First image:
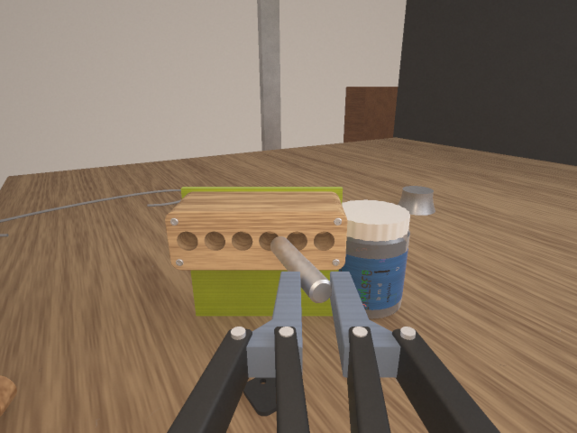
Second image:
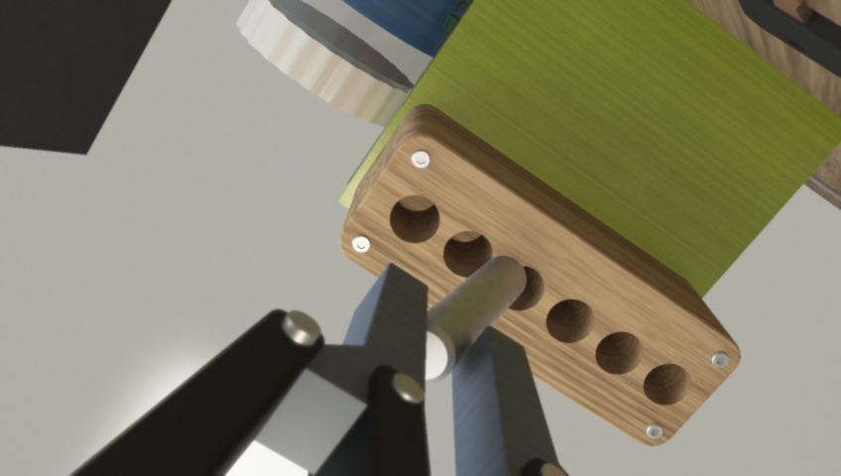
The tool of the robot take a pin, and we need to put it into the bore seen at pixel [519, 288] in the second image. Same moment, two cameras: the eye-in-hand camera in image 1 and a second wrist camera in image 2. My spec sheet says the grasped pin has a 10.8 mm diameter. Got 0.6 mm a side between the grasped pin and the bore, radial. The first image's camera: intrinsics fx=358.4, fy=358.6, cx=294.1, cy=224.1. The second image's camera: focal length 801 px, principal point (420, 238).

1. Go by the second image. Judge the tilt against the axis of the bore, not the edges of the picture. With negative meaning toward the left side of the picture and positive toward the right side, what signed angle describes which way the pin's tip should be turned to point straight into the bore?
-15.8°

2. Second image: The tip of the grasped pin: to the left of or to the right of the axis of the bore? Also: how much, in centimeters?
0.28 cm left

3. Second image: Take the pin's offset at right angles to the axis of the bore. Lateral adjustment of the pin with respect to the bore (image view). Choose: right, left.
Right

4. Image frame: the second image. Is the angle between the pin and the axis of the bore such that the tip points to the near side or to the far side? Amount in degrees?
12.8 degrees to the far side

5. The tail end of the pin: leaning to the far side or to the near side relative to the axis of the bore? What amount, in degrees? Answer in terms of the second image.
12.8 degrees to the near side

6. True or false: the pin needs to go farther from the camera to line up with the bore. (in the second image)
True

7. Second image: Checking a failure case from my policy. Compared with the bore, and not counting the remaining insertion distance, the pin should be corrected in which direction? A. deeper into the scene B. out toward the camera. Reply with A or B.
A

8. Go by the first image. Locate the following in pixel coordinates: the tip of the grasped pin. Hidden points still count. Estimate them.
(279, 244)

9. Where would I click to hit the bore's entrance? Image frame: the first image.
(269, 241)

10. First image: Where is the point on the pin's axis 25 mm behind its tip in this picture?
(294, 261)

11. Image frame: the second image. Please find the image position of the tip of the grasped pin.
(505, 276)

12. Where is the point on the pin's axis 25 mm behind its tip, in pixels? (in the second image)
(476, 304)

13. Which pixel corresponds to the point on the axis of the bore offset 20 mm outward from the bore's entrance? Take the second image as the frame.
(528, 324)

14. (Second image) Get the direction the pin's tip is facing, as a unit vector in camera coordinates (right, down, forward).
[0.33, -0.18, 0.93]

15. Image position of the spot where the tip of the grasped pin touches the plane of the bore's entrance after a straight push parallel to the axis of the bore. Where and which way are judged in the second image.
(504, 272)

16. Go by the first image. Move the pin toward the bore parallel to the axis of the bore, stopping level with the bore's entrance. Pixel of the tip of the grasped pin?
(279, 243)

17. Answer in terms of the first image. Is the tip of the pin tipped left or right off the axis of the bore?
Left
